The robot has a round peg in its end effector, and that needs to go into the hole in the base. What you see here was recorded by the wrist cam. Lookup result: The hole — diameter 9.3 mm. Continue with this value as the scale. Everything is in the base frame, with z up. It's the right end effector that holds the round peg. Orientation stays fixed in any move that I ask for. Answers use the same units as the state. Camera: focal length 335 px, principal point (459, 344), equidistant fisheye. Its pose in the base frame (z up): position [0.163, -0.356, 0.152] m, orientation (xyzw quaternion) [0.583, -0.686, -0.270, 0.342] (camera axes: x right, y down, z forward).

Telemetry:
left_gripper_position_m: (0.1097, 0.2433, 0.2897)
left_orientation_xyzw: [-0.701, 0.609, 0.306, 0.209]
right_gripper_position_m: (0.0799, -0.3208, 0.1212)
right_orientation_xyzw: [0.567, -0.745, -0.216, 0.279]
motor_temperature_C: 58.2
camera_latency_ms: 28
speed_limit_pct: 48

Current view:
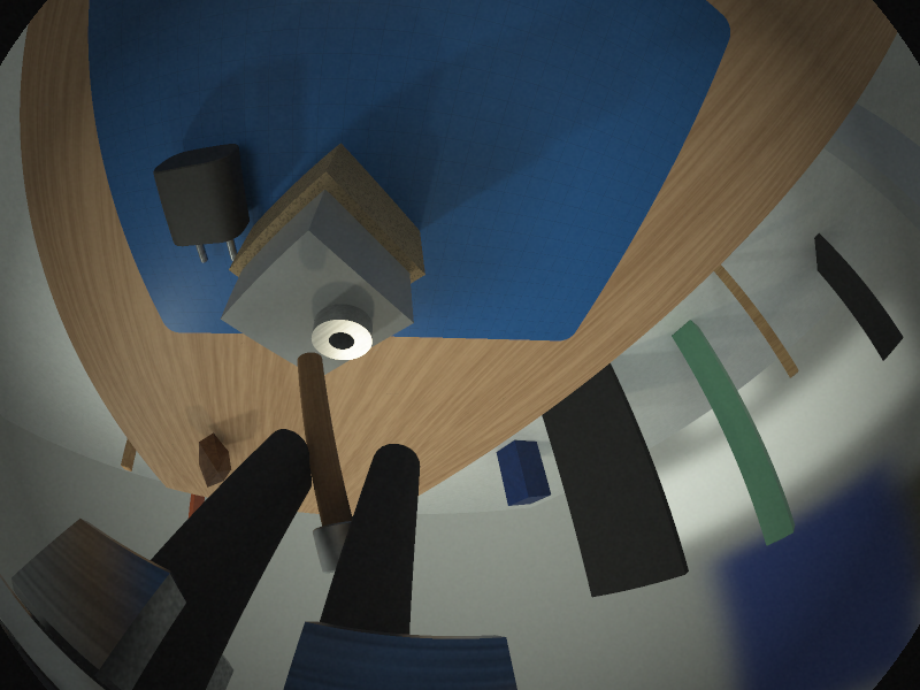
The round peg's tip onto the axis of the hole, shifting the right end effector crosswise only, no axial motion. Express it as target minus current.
(-0.0066, -0.0080, 0.0000)
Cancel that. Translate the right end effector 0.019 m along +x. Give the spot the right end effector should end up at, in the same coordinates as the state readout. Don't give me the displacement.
(0.0989, -0.3208, 0.1212)
